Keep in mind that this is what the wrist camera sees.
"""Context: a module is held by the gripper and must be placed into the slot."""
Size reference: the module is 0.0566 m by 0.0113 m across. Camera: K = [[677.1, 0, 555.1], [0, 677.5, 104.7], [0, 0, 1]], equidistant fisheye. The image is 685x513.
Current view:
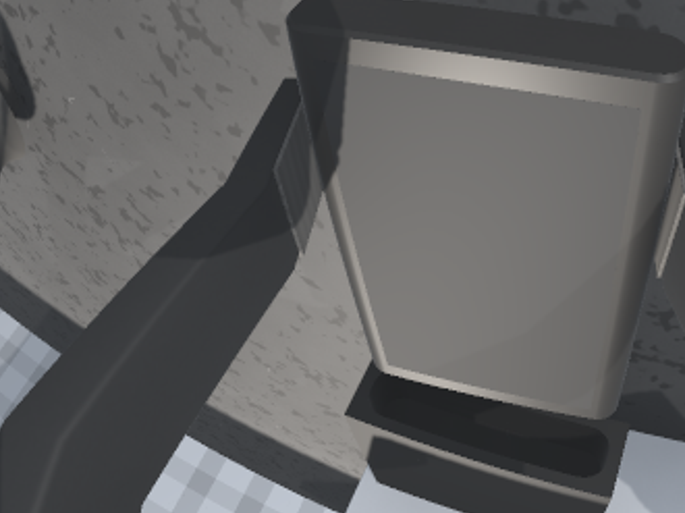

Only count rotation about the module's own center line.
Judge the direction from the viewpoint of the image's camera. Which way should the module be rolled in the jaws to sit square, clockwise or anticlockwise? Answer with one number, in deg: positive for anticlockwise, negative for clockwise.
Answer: 11.9

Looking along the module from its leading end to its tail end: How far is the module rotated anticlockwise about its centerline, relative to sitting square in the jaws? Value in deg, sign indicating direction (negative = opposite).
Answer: 11.9

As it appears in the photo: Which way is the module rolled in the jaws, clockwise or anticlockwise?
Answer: clockwise
